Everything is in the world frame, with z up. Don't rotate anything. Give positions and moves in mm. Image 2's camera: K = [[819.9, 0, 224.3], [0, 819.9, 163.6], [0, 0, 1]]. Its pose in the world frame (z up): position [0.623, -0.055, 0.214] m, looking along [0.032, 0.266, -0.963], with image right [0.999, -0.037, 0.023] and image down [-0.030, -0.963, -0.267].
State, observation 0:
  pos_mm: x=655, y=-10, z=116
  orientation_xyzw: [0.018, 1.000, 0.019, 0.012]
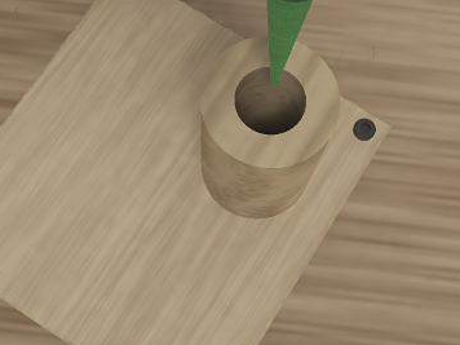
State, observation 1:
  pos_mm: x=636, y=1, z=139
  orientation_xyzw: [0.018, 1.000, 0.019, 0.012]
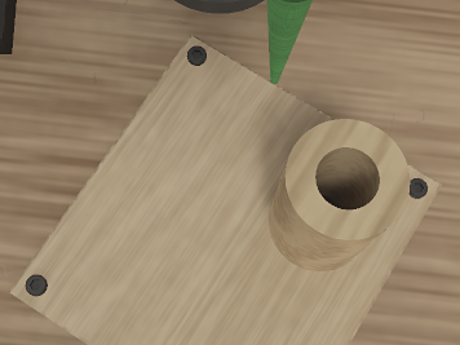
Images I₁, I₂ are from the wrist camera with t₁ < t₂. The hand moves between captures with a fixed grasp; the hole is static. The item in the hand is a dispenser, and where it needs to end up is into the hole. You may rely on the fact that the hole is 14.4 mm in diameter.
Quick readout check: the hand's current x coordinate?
636 mm

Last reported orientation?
[0.018, 1.000, 0.019, 0.012]

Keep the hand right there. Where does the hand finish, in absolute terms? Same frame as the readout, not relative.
x=636, y=1, z=139
